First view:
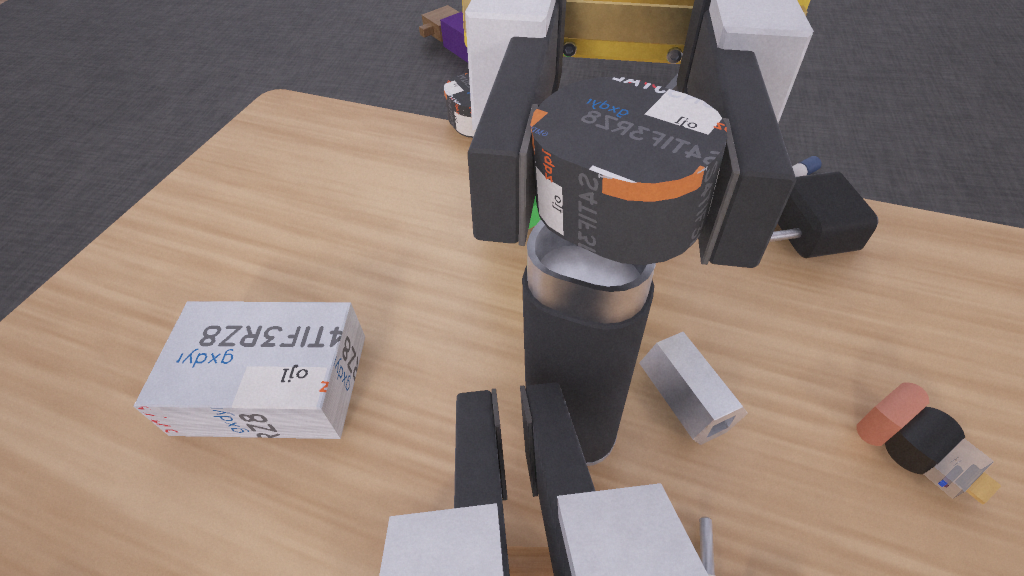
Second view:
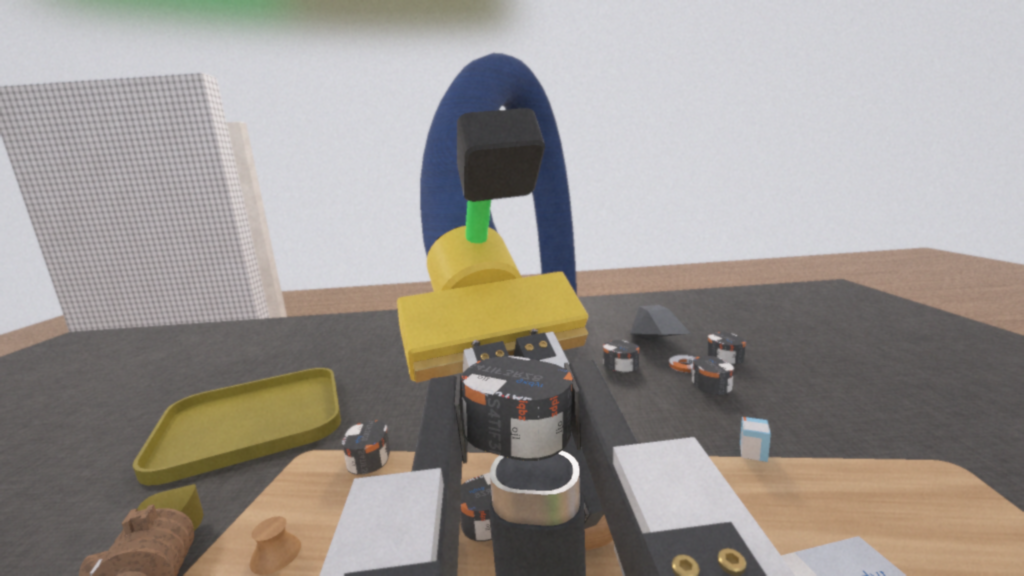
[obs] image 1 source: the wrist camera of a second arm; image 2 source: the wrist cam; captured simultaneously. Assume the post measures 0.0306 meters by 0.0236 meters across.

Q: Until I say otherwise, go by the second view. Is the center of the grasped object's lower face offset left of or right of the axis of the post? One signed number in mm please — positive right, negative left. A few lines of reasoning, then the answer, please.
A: Leading end at (517, 431), post at (534, 469)
Gap along the axis ≈ 14.6 mm
Pushed straight on, it lands at (519, 468)
Its miss has a component of 14.3 px left
Scale that way ≈ 2.88 px/mm
Offset = 14.3 / 2.88 = 5.0 mm
=> -5.0
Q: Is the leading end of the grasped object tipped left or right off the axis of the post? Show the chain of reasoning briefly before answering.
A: Leading end at (517, 431)
20 mm back along its center line: (516, 377)
If it were straight, that would be at (513, 378)
The difference has a component of 3.4 px right
At about 3.05 px/mm, that's 3.4 / 3.05 = 1.1 mm
Its rear end leans asin(1.1 / 20) = 3° that way, so its leading end points left
=> Left
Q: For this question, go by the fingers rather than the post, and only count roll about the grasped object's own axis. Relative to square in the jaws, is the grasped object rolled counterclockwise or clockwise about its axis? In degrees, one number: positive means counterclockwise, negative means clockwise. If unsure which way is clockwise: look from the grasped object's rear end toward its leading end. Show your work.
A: Across its leading end, its midline runs from (471, 420) to (567, 444)
Square in the fingers, that would run from (464, 434) to (569, 429)
So it's rolled about 29° clockwise
=> -29
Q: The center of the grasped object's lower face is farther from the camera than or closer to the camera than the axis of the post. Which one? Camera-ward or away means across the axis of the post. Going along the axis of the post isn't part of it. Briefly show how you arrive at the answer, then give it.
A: The second view: leading end at (517, 431), post at (534, 469)
The first view: leading end at (619, 207), post at (591, 248)
Let g be the gap along the axis, d the offset away from the second view's camera, and s the offset to the right in the second view
s ≈ -5.0 mm
In the second view it looks 12.1 mm out along the axis: 0.8 g + 0.61 d + 0.01 s = 12.1
In the first view it looks 9.3 mm out along the axis: 0.69 g - 0.72 d + 0.03 s = 9.3
Solving: g = 14.6 mm, d = 0.8 mm
=> Farther
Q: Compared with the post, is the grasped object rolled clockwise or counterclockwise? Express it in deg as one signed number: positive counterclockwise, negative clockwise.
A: -15
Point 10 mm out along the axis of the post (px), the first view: (594, 217)
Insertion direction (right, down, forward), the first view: [0.03, 0.63, 0.77]
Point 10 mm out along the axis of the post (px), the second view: (532, 444)
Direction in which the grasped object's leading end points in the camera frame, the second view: [0.01, 0.97, 0.25]
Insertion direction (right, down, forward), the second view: [0.06, 0.96, 0.26]
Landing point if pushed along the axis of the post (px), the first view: (612, 253)
